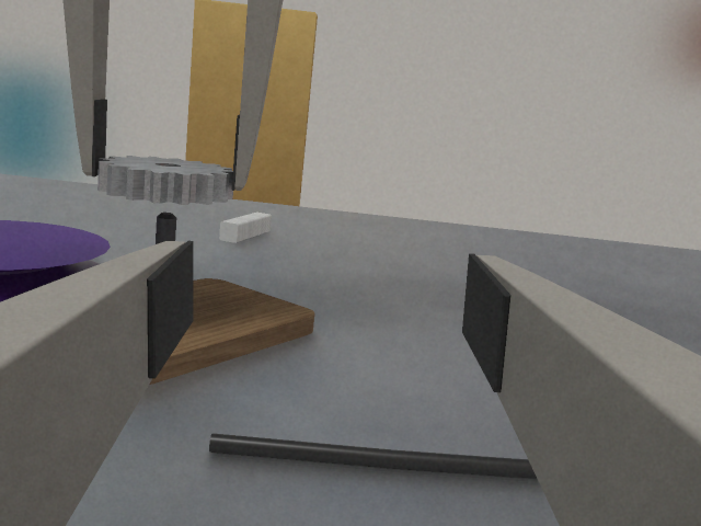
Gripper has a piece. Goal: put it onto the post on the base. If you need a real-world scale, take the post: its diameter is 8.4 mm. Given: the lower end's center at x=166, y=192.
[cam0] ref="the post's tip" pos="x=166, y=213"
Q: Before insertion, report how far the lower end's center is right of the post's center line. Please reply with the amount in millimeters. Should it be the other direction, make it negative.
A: -0.6

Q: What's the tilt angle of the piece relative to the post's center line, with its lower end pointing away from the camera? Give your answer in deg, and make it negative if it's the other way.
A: 0

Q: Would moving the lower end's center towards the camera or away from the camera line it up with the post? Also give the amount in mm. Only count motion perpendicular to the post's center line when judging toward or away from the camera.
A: Can't tell exactly from this view: probably between 5.0 mm towards and 6.0 mm away. I'd look again from closer, or from another side.

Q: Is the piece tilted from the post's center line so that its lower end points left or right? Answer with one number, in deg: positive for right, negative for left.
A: 0
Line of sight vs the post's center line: 79°
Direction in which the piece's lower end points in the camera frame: [-0.11, 0.97, 0.23]
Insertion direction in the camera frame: [-0.11, 0.97, 0.23]
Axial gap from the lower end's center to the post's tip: 8.9 mm
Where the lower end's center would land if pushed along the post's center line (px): x=165, y=213
